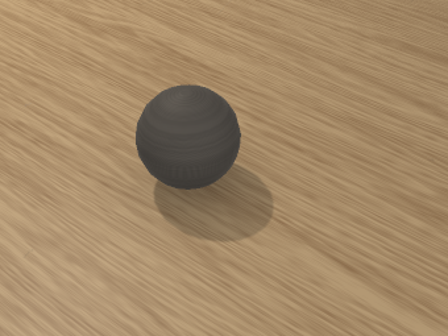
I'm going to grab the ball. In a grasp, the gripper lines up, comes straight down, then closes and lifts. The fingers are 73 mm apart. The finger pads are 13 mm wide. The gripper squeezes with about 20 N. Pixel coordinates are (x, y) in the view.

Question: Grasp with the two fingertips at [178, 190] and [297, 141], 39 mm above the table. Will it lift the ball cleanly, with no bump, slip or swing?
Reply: No.
